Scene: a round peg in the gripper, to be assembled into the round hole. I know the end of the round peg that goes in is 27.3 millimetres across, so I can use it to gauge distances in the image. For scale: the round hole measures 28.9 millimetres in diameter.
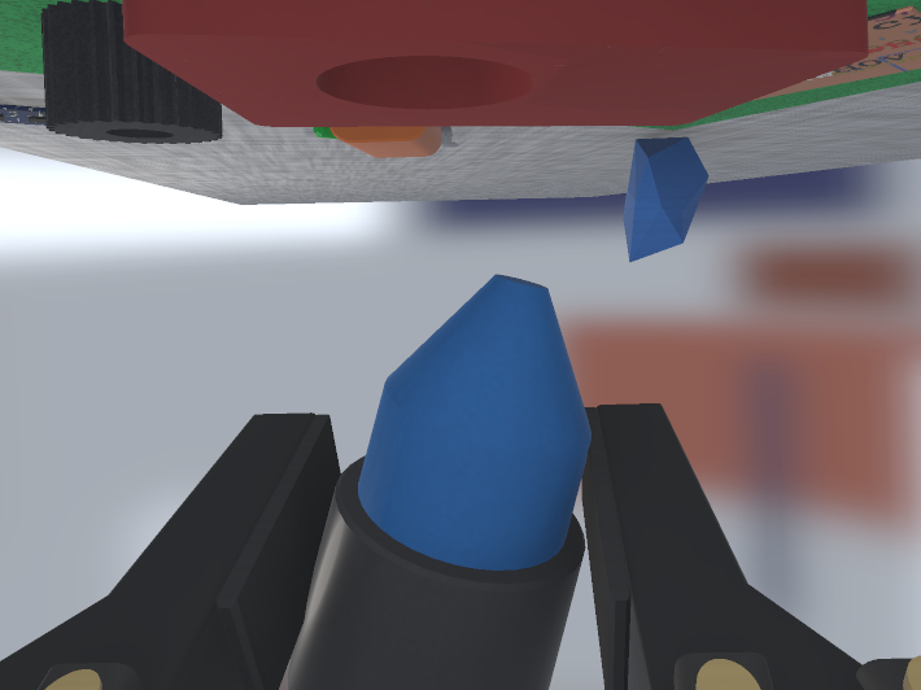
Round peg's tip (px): [521, 281]
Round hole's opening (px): [429, 87]
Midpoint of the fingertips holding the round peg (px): [460, 457]
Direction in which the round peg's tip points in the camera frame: [0.25, -0.97, 0.01]
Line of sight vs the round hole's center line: 76°
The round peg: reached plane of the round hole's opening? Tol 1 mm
No
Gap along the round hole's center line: 26 mm
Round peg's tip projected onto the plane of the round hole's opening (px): [514, 78]
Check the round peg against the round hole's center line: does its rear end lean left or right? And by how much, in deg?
17° left
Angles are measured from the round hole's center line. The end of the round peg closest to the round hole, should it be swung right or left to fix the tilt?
It should be swung left.
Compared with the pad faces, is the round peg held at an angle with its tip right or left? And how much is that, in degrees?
17° right
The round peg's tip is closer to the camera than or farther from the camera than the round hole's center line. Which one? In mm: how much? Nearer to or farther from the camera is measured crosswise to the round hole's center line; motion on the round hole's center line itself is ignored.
4 mm closer
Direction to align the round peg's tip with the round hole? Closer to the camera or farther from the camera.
Farther
